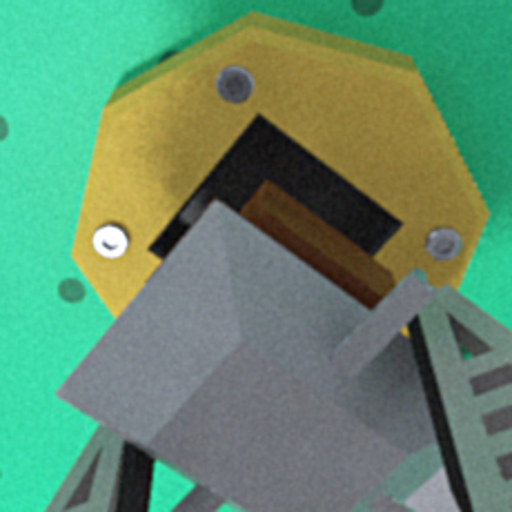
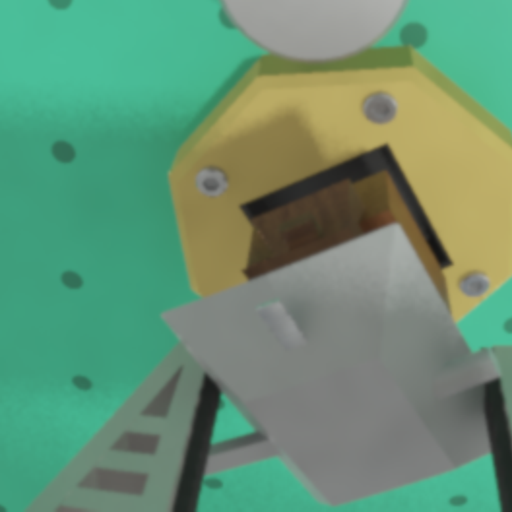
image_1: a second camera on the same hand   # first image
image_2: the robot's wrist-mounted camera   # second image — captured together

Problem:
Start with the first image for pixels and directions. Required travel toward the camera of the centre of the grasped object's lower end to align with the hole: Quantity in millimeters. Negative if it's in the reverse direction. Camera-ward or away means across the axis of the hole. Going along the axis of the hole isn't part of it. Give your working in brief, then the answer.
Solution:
The first image: tip at x=280, y=280, hole at x=274, y=236
The second image: tip at x=351, y=248, hole at x=348, y=237
Let g be the gap along the axis, d the offset away from the first image's camera, and s the offset to the right in the first image
s ≈ 1.2 mm
In the first image it looks 6.8 mm out along the axis: 0.41 g + 0.91 d - 0.01 s = 6.8
In the second image it looks 2.0 mm out along the axis: 0.57 g - 0.74 d - 0.36 s = 2.0
Solving: g = 8.8 mm, d = 3.5 mm
So: 3.5
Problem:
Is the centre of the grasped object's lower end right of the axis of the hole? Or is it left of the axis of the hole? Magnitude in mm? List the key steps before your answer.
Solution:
Tip at x=280, y=280, hole at x=274, y=236
Gap along the axis ≈ 8.8 mm
Pushed straight in, it lands at x=280, y=256
Its miss has a component of 7.2 px right
Scale that way ≈ 6.11 px/mm
Offset = 7.2 / 6.11 = 1.2 mm
So: 1.2 mm right
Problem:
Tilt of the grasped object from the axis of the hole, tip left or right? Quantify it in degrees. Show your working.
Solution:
Tip at x=280, y=280
30 mm back along its center line: x=278, y=384
If it were straight, that would be at x=278, y=384
The difference has a component of 0.4 px left
At about 7.69 px/mm, that's 0.4 / 7.69 = 0.1 mm
Its back end leans asin(0.1 / 30) = 0° that way
So: 0°
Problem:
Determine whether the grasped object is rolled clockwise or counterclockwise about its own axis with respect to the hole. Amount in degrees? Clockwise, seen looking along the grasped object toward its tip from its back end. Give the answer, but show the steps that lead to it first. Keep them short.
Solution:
Across its tip, its midline runs from x=220, y=237 to x=338, y=321
Matched to the hole, that would run from x=220, y=237 to x=338, y=321
So it's rolled about 0°
So: 0°
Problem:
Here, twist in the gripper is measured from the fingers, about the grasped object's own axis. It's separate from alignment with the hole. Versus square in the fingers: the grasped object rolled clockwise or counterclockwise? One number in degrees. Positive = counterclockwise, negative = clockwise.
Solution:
27
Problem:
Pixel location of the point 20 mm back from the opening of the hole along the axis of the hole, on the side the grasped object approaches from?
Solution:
x=272, y=293
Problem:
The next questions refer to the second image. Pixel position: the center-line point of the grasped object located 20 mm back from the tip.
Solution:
x=352, y=323
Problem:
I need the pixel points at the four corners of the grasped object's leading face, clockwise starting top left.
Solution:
x=259, y=222, x=384, y=170, x=440, y=271, x=322, y=317
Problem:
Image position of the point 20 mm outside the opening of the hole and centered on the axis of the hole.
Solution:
x=348, y=305
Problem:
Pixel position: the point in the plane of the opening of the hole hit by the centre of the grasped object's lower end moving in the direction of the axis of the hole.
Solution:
x=351, y=221
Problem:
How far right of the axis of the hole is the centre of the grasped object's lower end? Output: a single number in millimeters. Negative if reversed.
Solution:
0.5
